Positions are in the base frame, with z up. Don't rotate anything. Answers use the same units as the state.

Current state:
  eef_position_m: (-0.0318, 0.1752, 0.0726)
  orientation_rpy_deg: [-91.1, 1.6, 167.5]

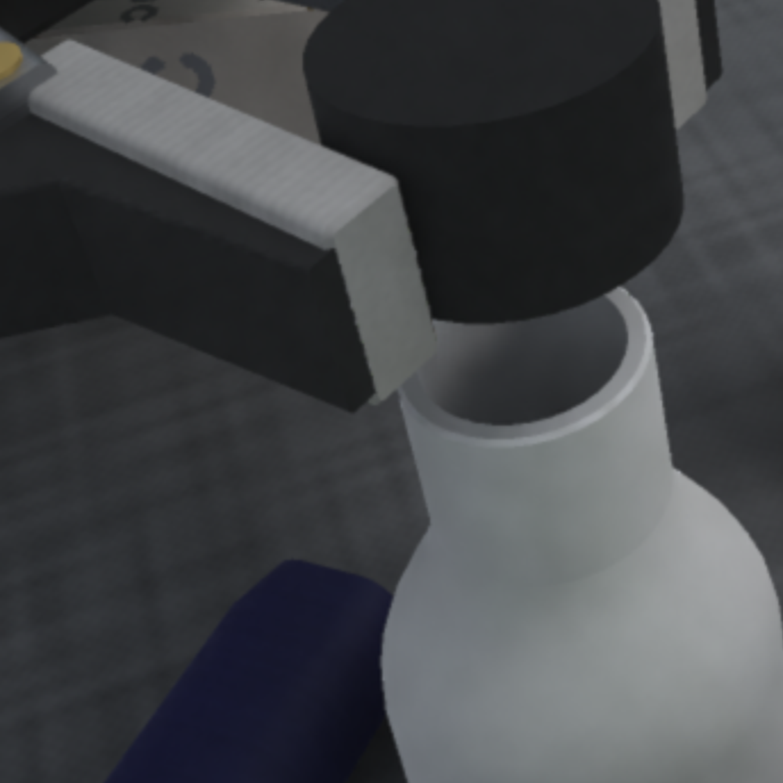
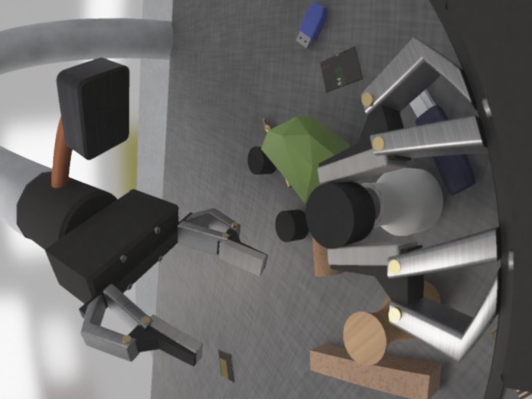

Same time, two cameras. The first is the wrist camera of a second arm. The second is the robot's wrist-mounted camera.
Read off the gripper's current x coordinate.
-0.0318

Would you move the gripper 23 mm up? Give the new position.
(-0.0318, 0.1752, 0.0956)

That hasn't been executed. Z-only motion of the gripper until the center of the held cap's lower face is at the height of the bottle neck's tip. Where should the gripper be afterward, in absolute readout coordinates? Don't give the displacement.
(-0.0318, 0.1752, 0.0615)
